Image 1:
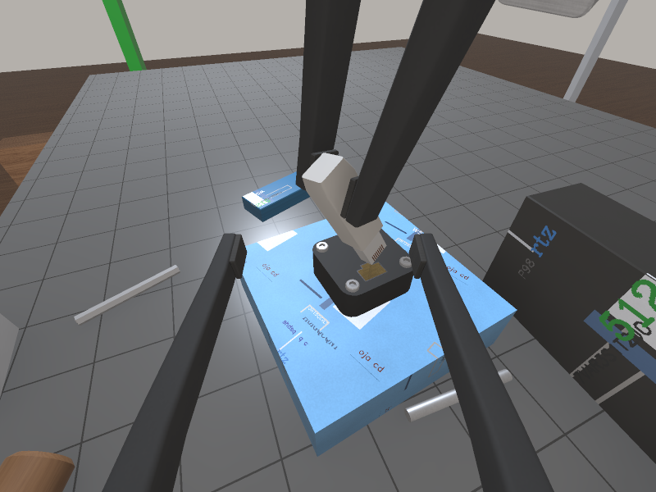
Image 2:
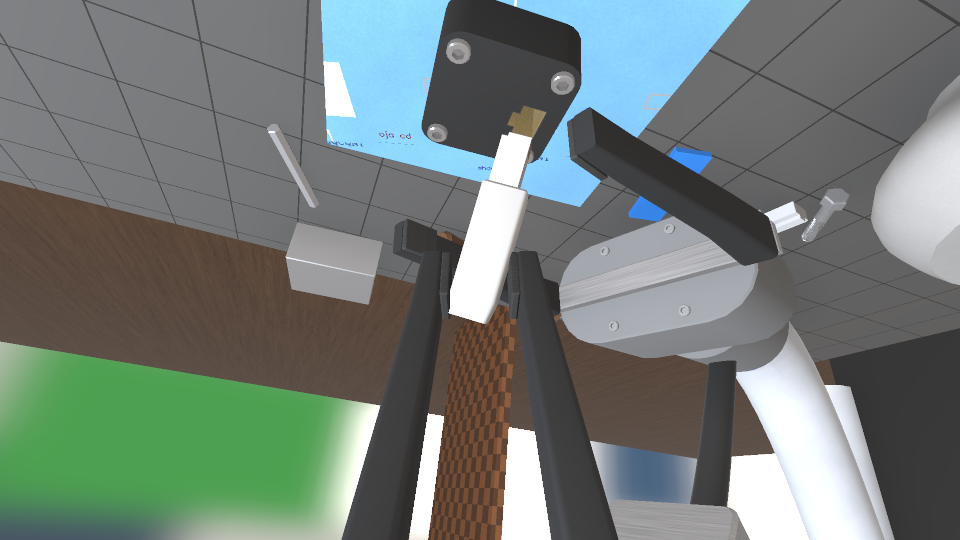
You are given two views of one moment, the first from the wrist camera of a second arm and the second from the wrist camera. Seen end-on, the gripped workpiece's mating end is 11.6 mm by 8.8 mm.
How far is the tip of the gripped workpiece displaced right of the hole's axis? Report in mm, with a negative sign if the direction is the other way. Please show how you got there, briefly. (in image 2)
Tip at [520, 141], hole at [528, 123]
Gap along the axis ≈ 9.6 mm
Pushed straight in, it lands at [522, 117]
Its miss has a component of 5.9 px left
Scale that way ≈ 3.3 px/mm
Offset = 5.9 / 3.3 = 1.8 mm
Final answer: -1.8

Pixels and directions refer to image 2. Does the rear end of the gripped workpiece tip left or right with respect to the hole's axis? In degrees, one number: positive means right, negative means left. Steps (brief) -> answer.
Tip at [520, 141]
50 mm back along its center line: [472, 306]
If it were straight, that would be at [509, 296]
The difference has a component of 39.4 px left
At about 3.78 px/mm, that's 39.4 / 3.78 = 10.4 mm
Its rear end leans asin(10.4 / 50) = 12° that way, so its tip points right
Final answer: -12

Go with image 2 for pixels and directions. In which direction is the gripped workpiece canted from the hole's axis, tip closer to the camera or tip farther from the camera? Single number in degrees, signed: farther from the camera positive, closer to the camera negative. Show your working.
If it were straight, the gripped workpiece would be seen about 46° from end-on
It's seen about 71° from end-on
Its rear end leans 71 - 46 = 25° farther from the camera, so its tip points closer to the camera
Final answer: -25

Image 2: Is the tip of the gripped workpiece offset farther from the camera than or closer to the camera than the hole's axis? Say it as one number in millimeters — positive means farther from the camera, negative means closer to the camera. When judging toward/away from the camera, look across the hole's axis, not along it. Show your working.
Image 2: tip at [520, 141], hole at [528, 123]
Image 1: tip at [374, 252], hole at [372, 271]
Let g be the gap along the axis, d the offset away from image 2's camera, and s the offset to the right in image 2
s ≈ -1.8 mm
In image 2 it looks 5.1 mm out along the axis: 0.7 g + 0.72 d + 0.01 s = 5.1
In image 1 it looks 8.6 mm out along the axis: 0.68 g - 0.62 d - 0.39 s = 8.6
Solving: g = 9.6 mm, d = -2.2 mm
Final answer: -2.2

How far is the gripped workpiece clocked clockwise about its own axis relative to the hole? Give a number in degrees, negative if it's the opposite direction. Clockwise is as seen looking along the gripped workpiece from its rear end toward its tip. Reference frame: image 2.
-16

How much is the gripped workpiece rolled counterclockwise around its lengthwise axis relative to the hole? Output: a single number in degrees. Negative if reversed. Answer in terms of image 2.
16
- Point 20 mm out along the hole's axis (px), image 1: [376, 239]
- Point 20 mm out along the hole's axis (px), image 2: [524, 174]
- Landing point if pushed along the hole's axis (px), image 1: [372, 267]
